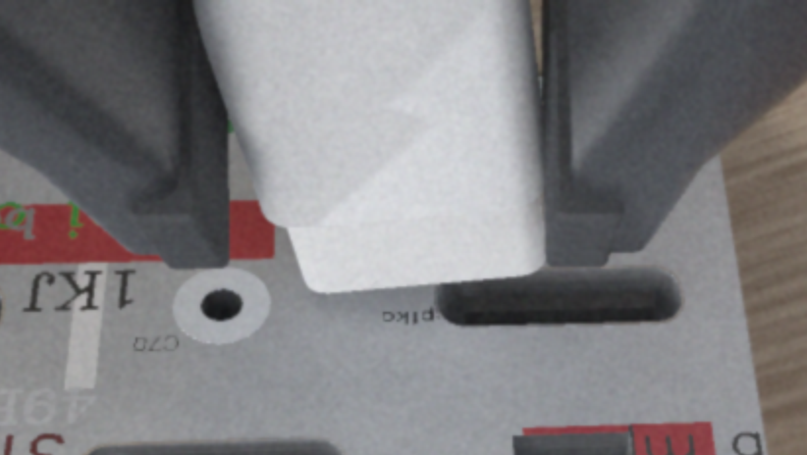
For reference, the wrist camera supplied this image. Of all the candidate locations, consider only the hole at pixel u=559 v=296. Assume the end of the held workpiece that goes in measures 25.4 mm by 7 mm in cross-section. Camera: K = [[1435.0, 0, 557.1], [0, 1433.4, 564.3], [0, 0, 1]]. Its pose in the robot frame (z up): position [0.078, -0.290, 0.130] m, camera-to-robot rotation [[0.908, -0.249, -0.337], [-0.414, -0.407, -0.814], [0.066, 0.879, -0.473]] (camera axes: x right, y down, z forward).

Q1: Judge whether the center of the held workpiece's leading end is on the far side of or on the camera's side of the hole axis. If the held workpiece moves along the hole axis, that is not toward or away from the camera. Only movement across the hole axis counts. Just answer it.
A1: far side

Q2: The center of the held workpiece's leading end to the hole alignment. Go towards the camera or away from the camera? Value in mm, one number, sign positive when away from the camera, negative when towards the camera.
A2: -2.2

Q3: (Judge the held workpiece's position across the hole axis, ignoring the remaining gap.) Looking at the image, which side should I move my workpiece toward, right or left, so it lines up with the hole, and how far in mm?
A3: Right, 14.1 mm

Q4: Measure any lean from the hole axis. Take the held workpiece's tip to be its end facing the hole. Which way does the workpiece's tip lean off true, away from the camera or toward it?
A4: Toward

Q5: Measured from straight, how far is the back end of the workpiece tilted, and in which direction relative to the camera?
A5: 4°, away from the camera

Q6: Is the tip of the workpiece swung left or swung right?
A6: It's swung right.

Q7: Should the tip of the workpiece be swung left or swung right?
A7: It should be swung left.

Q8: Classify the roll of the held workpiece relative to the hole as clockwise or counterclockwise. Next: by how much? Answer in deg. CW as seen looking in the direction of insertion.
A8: 1° clockwise

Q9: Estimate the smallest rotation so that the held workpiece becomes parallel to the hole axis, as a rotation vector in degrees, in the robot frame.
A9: [4, -2, -7]

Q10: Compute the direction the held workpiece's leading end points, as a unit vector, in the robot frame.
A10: [-0.34, -0.94, 0.07]

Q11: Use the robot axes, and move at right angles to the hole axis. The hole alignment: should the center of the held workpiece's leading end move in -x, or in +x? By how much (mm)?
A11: 12.5 mm +x
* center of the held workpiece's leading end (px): (425, 261)
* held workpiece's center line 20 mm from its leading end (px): (390, 108)
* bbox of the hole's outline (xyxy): [437, 268, 681, 326]
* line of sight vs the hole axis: 39°
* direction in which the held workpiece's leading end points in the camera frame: [0.08, 0.53, 0.84]
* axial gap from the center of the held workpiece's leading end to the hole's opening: 2.8 mm
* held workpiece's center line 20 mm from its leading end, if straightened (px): (417, 117)
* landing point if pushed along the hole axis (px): (426, 278)
